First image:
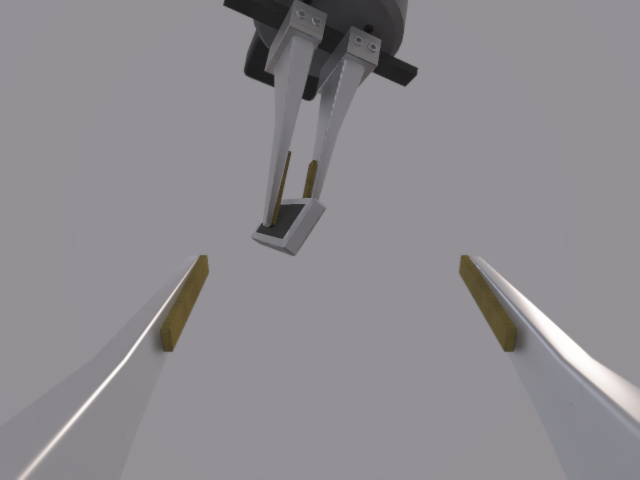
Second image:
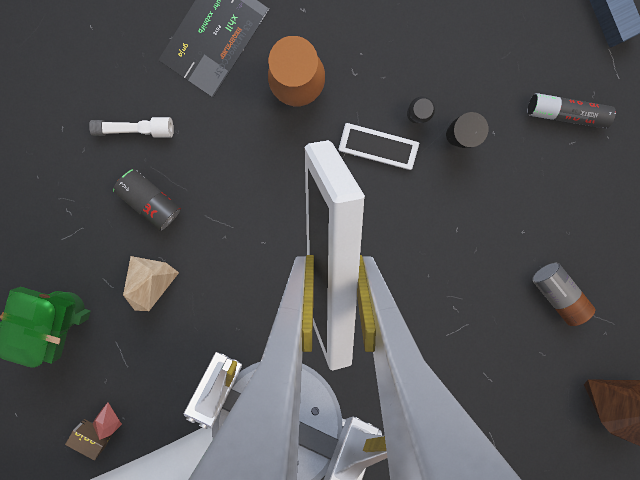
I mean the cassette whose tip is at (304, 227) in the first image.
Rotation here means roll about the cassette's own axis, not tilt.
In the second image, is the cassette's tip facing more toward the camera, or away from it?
Away
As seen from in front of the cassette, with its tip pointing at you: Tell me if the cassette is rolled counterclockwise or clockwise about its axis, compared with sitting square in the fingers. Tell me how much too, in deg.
Clockwise, 17°
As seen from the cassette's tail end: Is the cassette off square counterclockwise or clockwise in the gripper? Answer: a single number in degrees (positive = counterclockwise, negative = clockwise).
+17
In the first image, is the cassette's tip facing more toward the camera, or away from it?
Toward
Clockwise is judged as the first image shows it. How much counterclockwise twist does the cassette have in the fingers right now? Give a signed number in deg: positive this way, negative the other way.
-17
